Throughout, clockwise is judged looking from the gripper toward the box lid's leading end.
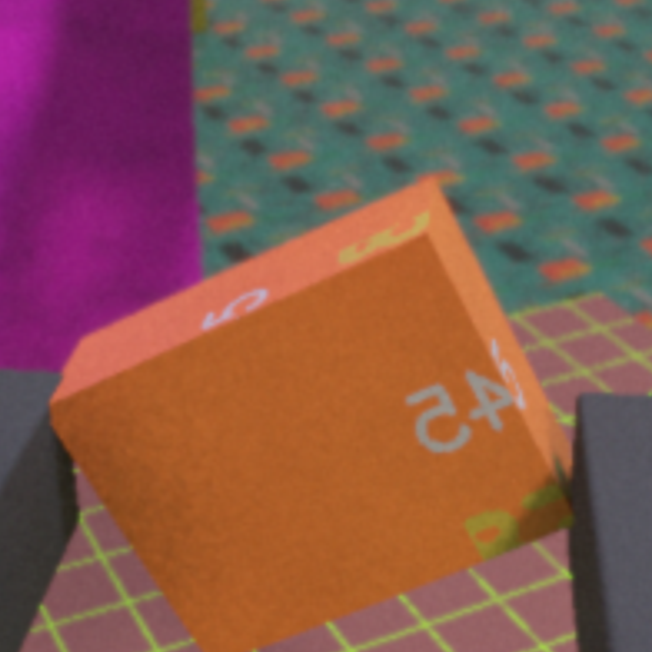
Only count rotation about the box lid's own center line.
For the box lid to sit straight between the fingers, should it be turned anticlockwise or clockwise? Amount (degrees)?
Clockwise, 27°
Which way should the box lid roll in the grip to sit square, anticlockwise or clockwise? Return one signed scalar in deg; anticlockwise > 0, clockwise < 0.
-27
